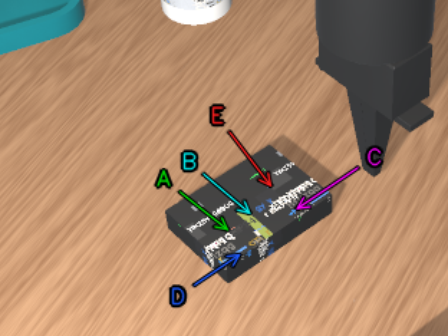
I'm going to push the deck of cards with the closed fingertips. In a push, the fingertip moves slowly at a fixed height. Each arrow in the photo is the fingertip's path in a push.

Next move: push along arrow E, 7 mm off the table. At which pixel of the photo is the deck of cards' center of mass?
[249, 211]

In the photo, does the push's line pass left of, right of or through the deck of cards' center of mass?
Right of it

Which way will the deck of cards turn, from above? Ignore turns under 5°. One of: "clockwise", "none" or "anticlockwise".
clockwise
